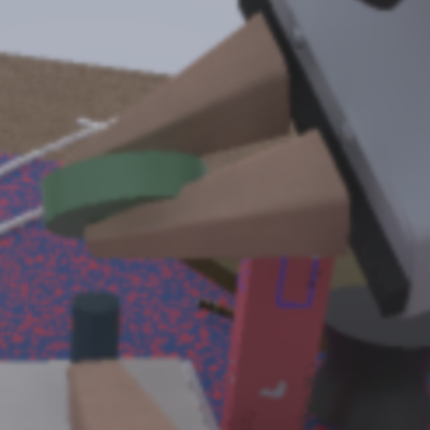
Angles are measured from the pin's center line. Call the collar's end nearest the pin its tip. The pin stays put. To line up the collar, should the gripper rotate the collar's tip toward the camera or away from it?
Rotate the tip 34° away from the camera.
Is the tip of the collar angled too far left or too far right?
Too far right
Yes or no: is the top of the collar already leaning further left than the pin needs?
yes
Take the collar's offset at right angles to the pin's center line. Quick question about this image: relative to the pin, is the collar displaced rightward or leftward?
It's displaced rightward.
